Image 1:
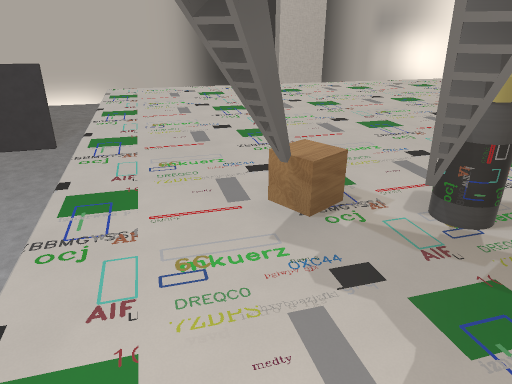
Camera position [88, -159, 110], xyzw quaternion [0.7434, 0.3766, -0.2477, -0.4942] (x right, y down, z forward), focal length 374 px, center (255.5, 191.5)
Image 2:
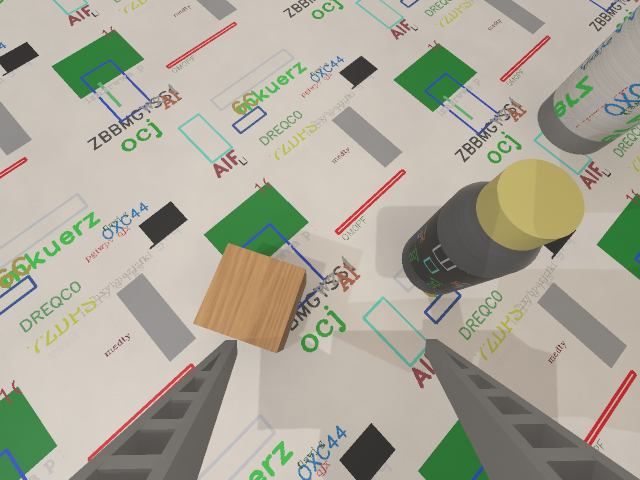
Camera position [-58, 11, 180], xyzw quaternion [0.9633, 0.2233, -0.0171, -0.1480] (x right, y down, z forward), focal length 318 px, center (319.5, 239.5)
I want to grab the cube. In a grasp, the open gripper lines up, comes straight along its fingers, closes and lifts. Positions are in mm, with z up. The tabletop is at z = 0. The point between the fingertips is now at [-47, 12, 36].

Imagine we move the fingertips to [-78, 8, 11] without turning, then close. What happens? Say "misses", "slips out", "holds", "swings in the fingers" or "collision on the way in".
holds

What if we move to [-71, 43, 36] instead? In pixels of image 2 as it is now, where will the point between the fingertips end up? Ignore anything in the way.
[314, 258]

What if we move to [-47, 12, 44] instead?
[333, 347]

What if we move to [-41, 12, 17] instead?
[341, 351]

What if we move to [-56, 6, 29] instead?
[308, 349]

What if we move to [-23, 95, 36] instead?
[447, 208]
